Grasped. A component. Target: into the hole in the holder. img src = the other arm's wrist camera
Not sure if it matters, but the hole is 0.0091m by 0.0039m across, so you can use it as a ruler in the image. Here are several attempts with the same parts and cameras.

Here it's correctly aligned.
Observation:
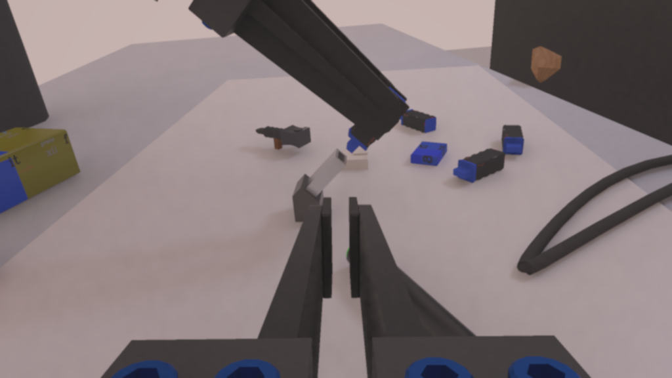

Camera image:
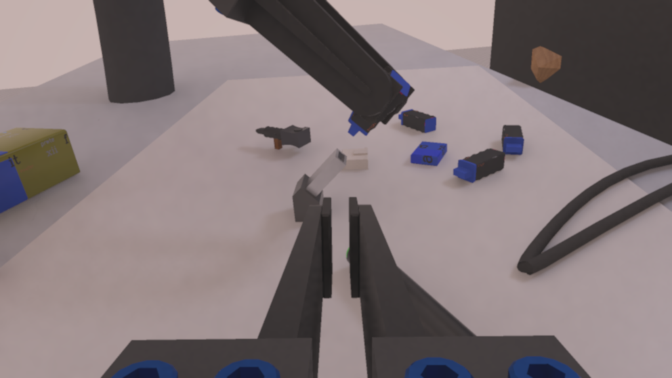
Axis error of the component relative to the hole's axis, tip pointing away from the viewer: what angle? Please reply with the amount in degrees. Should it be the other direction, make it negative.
18.4
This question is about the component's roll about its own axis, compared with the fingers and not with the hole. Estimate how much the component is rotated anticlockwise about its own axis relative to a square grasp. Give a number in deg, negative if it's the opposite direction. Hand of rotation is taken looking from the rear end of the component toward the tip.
27.8
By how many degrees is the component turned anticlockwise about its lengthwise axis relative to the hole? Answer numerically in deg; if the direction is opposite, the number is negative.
0.1

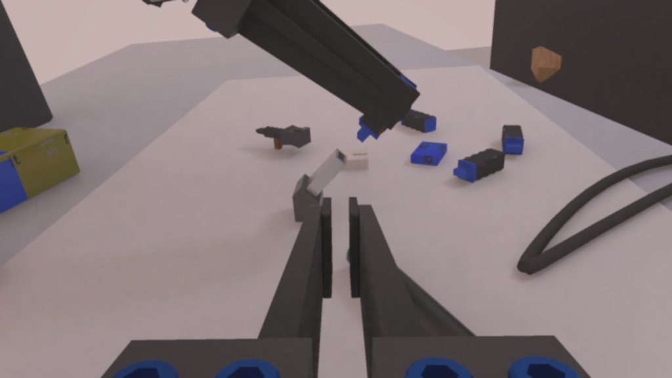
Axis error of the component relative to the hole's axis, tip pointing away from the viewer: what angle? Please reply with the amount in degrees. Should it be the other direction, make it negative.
0.2
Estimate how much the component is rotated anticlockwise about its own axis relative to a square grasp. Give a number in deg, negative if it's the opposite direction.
-0.7
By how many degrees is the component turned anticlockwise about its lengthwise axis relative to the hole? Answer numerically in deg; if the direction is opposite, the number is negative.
0.0

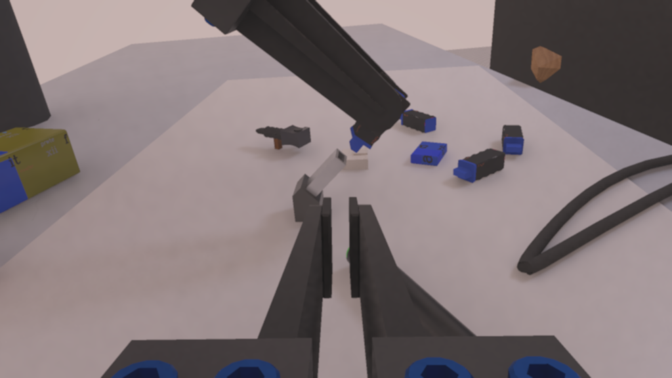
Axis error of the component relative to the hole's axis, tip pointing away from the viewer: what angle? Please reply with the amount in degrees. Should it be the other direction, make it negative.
1.2
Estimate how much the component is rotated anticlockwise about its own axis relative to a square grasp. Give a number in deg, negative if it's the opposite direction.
9.8
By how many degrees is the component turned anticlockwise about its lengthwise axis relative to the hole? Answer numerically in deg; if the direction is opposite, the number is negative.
9.8

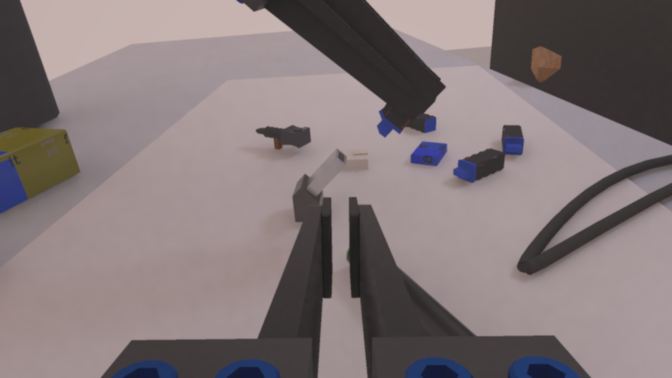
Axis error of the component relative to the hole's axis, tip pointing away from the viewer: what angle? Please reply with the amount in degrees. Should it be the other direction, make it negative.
0.0
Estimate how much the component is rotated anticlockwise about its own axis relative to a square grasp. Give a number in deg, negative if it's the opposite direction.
9.1
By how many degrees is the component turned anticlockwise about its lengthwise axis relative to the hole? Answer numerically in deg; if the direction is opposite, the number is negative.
9.1

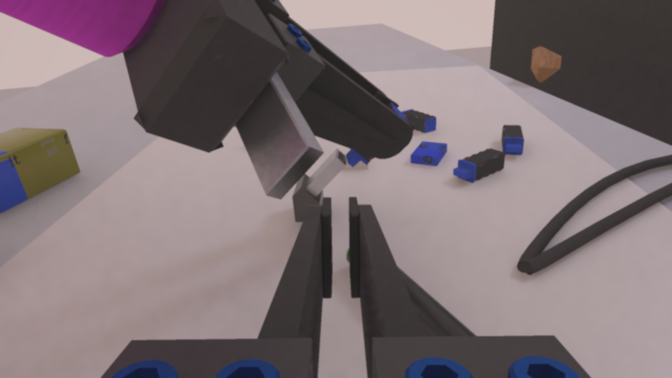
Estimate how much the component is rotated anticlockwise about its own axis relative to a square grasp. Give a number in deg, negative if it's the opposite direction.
-25.4
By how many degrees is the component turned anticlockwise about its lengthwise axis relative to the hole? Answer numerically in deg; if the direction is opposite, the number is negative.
12.0

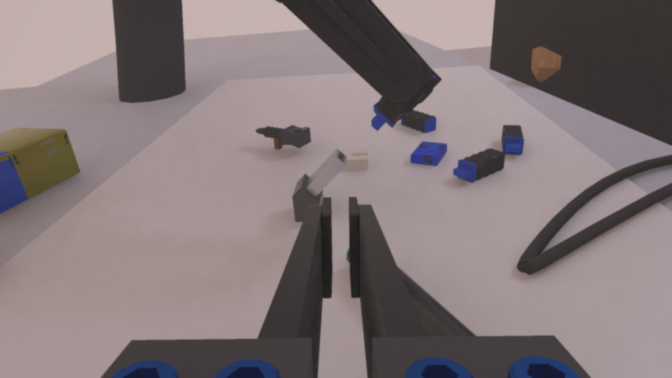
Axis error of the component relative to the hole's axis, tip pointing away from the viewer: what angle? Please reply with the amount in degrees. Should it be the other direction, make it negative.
0.0
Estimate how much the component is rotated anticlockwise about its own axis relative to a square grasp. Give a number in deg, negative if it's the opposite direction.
29.5
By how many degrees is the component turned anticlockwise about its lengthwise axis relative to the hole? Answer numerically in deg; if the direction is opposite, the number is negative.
1.2

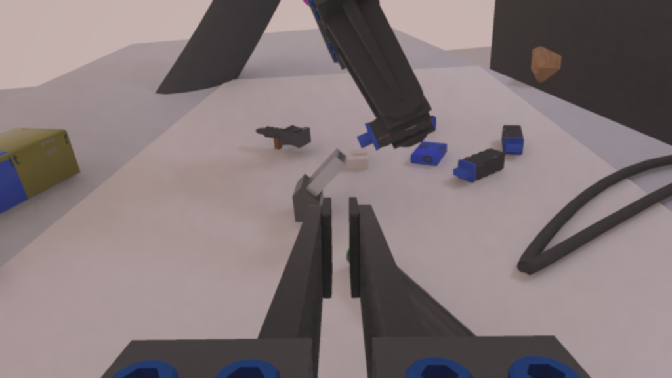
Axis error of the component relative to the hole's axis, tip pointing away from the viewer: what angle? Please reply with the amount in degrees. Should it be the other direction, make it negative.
-15.5
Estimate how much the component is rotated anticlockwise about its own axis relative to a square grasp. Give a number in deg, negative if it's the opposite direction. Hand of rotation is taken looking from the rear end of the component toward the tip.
20.1
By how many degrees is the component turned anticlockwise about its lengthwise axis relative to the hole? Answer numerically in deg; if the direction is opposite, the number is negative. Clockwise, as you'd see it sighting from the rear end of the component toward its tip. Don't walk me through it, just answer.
-32.6
